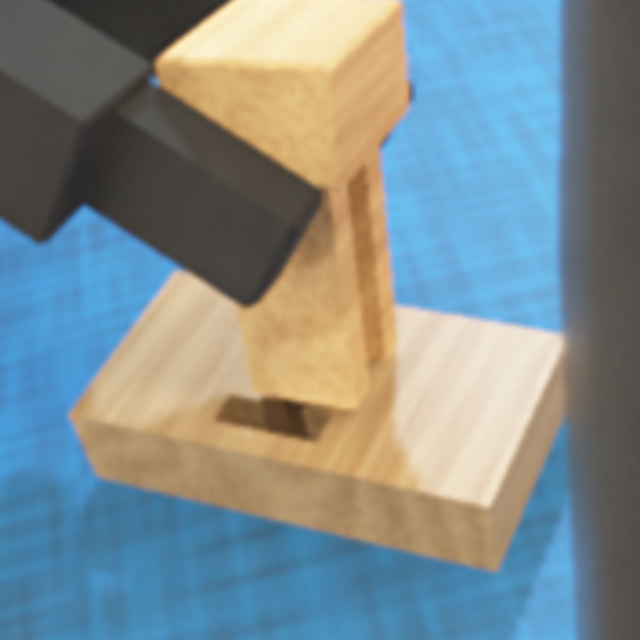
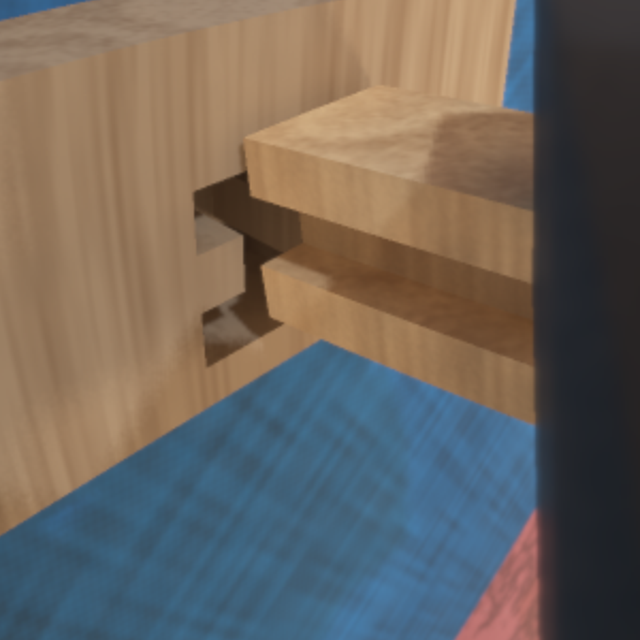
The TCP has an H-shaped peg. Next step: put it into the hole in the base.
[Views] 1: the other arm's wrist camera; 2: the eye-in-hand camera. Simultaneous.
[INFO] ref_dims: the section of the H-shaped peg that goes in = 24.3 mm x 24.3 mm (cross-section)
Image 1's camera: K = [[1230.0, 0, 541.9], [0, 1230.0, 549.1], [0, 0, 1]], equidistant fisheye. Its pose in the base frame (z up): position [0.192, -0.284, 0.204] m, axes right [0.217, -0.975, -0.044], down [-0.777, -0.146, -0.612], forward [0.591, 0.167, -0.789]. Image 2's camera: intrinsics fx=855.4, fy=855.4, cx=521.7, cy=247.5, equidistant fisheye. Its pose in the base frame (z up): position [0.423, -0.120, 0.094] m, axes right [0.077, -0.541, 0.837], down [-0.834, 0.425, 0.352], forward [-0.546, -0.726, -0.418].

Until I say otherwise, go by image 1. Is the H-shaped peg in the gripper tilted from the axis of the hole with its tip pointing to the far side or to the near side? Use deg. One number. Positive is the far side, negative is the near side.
-5.8
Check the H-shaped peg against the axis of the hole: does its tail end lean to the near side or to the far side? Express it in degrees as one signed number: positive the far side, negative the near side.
5.8
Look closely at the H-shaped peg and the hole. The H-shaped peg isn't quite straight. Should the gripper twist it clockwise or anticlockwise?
clockwise
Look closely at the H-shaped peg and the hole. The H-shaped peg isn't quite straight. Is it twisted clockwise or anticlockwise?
anticlockwise
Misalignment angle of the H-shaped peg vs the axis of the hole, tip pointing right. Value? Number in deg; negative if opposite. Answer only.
-4.1
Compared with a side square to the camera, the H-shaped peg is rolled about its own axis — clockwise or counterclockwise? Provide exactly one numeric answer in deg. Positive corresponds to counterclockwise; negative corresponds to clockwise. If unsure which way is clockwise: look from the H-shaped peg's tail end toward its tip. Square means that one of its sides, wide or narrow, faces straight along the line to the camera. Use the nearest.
-28.2
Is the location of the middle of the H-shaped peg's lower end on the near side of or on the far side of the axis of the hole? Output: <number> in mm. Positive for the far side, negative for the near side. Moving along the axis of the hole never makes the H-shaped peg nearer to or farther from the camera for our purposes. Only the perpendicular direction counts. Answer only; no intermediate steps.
1.2
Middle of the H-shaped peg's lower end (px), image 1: [327, 371]
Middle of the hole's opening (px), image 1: [289, 390]
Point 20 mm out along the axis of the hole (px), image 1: [270, 322]
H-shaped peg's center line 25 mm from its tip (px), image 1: [313, 274]
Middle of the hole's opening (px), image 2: [273, 249]
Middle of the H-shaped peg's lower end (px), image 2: [317, 195]
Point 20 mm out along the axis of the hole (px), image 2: [388, 308]
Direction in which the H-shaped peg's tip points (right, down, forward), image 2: [-0.85, -0.24, 0.47]
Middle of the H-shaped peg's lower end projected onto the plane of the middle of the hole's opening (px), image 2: [309, 191]
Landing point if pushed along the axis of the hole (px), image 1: [328, 376]
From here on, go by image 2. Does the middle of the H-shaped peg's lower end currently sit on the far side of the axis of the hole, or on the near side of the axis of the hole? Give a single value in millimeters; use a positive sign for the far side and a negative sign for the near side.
1.6
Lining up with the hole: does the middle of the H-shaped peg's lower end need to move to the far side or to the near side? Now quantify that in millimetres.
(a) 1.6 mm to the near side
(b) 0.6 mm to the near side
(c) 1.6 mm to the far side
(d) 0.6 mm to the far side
a
